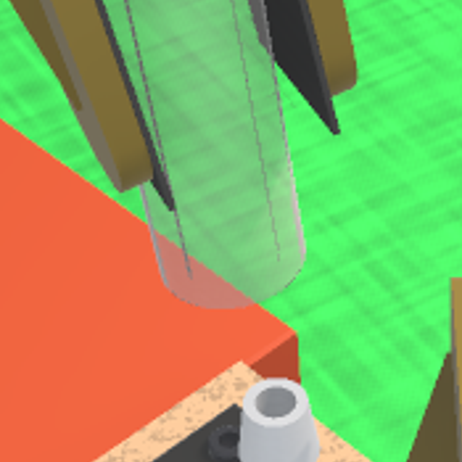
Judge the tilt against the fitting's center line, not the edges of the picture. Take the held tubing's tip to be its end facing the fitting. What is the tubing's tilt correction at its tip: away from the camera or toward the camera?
The tip needs 1.6° away from the camera.

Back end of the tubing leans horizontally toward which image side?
Left

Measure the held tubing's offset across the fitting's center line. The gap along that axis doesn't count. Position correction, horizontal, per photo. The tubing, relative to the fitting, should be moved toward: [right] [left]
Right

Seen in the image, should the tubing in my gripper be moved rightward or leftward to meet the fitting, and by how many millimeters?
Rightward, 3 mm

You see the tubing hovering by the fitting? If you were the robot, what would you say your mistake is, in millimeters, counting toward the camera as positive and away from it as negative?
-3 mm
